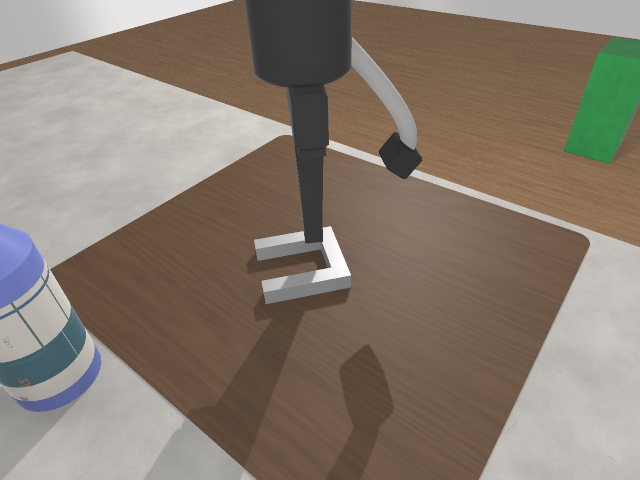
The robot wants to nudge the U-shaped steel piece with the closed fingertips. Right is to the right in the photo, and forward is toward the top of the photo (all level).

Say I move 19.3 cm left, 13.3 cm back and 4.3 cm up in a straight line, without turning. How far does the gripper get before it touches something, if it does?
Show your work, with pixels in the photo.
Path of the gripper's tip: [313, 237] to [17, 324]
Height above the table: 3.4 cm to 7.7 cm
After 20.2 cm, a finger hits the bottle at [27, 256].
Answer: About 20.2 cm
